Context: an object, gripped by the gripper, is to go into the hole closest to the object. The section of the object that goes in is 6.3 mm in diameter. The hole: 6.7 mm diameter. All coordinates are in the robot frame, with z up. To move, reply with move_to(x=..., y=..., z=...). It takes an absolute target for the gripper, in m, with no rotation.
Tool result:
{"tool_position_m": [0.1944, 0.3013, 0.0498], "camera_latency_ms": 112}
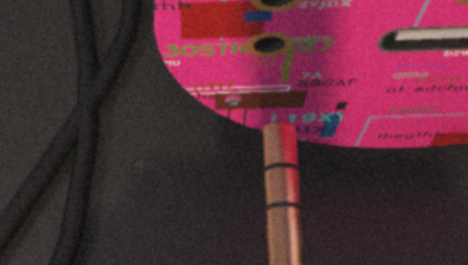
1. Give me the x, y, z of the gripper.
[0.1944, 0.3013, 0.0498]
